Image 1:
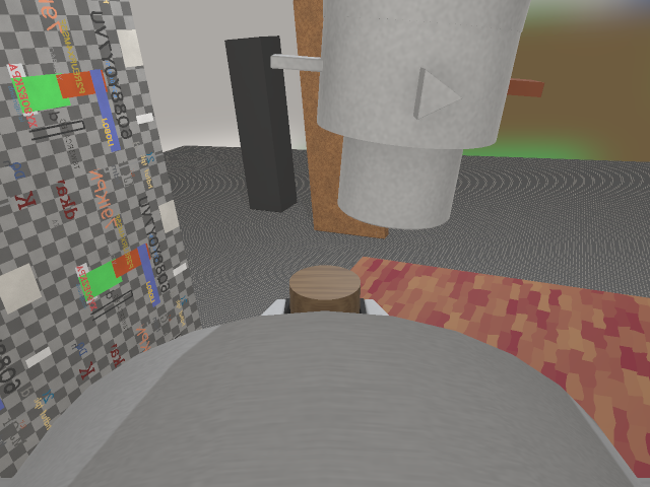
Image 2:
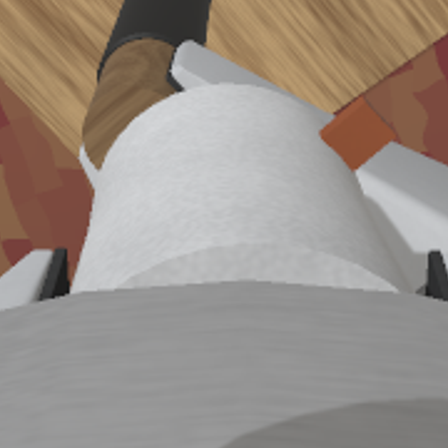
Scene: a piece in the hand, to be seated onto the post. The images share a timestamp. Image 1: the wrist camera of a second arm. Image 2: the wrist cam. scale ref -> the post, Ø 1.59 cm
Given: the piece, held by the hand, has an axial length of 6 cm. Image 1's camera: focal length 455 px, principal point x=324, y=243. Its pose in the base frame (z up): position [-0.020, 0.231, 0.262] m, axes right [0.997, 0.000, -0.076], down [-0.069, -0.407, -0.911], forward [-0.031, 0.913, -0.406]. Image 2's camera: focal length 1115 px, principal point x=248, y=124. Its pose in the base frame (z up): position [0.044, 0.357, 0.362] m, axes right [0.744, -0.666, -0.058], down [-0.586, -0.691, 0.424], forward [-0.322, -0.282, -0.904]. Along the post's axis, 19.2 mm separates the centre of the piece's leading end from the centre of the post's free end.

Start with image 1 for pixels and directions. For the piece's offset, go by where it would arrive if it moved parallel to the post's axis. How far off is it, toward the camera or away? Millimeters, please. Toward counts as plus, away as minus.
+5 mm
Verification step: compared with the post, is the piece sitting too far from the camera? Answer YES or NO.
NO
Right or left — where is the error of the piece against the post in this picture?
Right
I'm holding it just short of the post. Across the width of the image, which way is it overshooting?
To the right.
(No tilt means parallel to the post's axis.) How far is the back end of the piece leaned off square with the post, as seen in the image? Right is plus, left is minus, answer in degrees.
4.3°
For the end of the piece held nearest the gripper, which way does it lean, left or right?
right
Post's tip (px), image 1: x=325, y=281
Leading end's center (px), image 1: x=392, y=208
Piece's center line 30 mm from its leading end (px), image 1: x=417, y=40
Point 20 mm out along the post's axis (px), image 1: x=325, y=195
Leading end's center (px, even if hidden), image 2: x=222, y=162
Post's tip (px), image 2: x=134, y=137
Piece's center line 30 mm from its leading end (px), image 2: x=232, y=265
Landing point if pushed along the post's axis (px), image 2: x=225, y=109
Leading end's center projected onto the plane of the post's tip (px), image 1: x=387, y=294
